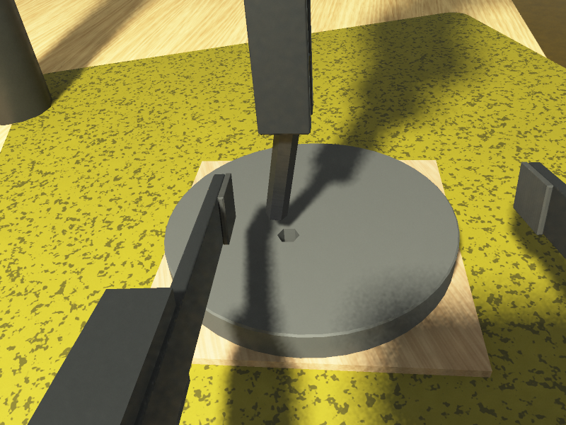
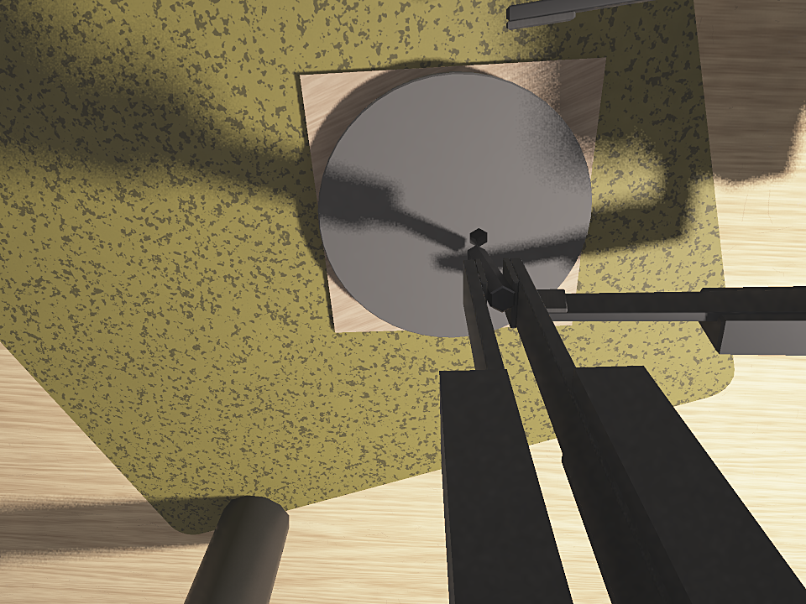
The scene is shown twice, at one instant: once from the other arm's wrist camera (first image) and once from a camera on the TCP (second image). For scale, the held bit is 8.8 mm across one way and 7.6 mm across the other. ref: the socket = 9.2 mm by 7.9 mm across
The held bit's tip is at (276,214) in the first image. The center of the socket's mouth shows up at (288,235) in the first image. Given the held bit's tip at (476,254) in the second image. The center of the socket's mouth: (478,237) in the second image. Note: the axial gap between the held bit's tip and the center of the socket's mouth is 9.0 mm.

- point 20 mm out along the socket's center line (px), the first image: (285,195)
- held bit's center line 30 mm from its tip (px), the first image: (284,151)
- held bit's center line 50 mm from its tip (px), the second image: (494,285)
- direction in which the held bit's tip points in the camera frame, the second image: [0.02, -0.30, 0.95]
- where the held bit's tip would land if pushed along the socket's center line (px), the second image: (473,247)
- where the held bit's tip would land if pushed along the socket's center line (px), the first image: (277,231)
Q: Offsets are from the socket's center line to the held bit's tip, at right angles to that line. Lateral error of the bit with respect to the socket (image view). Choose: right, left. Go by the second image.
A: Left
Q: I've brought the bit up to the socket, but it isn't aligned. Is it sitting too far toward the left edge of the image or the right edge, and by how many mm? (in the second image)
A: The left edge, 3 mm
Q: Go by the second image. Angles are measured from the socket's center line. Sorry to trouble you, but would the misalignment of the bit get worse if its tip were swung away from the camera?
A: Yes
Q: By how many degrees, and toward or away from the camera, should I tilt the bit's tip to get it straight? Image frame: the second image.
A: 9 degrees, toward the camera.
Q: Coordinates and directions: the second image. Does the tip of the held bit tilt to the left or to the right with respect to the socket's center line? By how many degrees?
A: left, 4°
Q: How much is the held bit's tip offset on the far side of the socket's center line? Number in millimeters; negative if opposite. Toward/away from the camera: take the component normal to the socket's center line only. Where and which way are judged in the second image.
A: 4
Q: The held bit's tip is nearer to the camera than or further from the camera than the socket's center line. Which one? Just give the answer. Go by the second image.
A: further
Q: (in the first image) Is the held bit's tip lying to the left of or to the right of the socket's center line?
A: left
